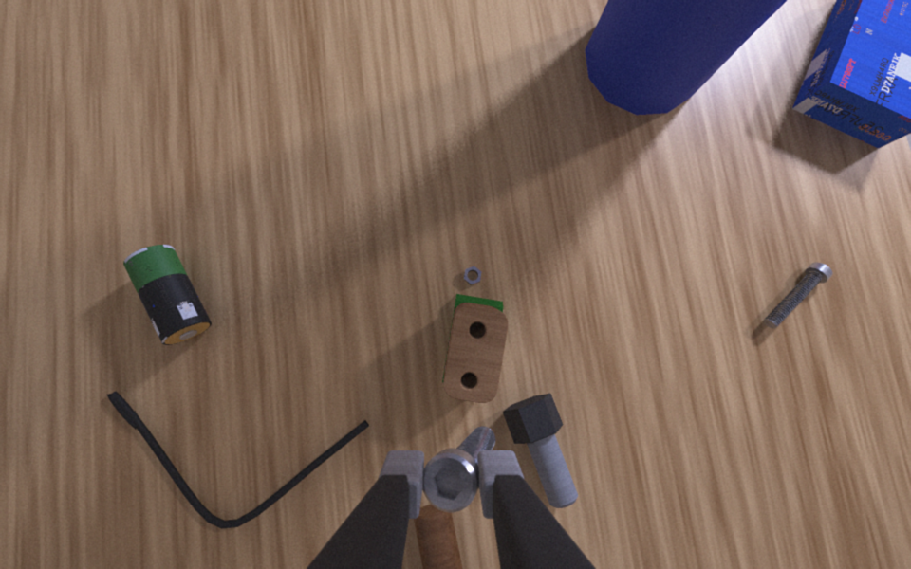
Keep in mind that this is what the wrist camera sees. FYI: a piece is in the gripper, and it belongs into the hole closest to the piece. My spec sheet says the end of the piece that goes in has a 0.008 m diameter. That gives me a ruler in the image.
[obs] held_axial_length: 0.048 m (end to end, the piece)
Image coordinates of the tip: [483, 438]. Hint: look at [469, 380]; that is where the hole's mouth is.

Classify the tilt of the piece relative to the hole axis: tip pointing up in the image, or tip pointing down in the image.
down
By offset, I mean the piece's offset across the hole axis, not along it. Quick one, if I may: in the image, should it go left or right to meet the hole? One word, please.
left
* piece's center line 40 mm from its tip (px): [456, 473]
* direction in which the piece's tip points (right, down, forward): [0.22, 0.12, 0.97]
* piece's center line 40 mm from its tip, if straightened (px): [495, 495]
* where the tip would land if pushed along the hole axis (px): [471, 380]
